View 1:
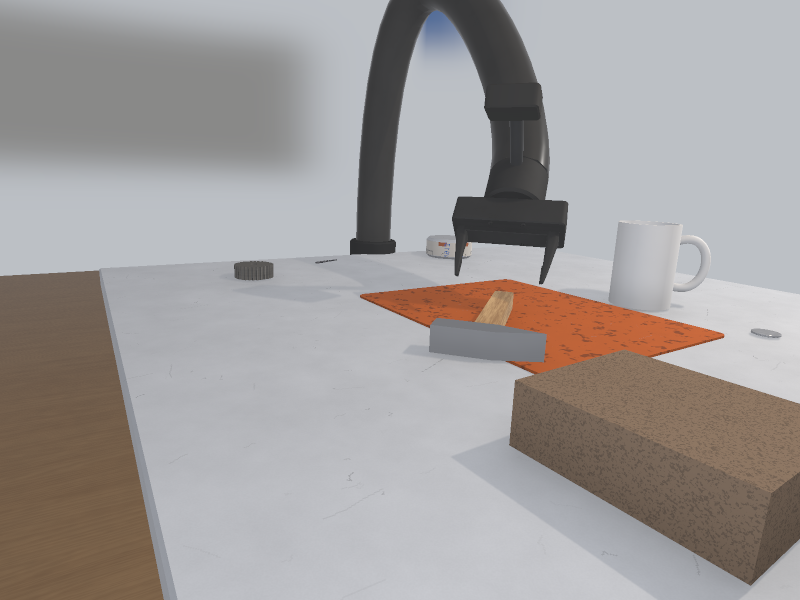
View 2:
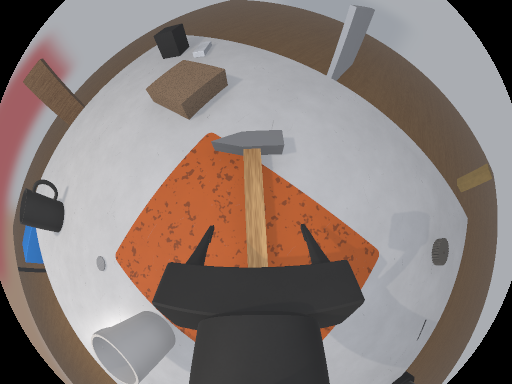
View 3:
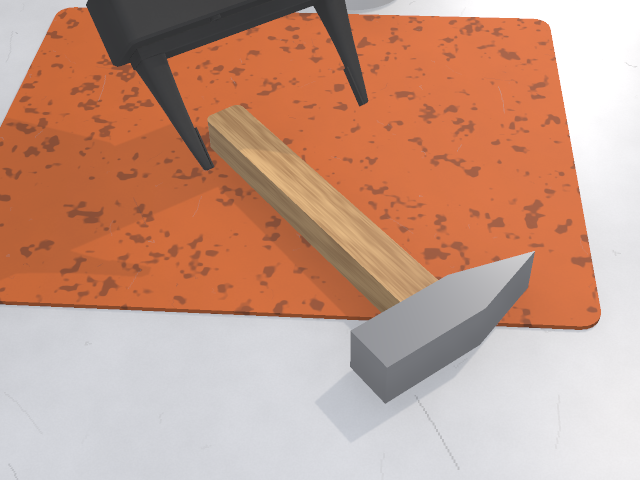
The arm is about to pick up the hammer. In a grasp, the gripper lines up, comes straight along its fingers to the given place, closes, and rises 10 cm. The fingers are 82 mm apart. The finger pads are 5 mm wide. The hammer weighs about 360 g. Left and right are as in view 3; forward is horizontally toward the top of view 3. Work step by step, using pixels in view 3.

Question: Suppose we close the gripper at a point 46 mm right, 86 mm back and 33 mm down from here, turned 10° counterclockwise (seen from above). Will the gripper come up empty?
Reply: Open fingertips: (327, 374) and (458, 272)
Their height above the table: 11 mm
Way in: clear.
The fingers overlap it by 12 mm from their tips.
Width at the pads: 52 mm
Once gripped, the pads press on it about 10° from head-on.
Weight: about 360 g
Center of mass: (422, 311)
The pads can hold that.
Answer: No
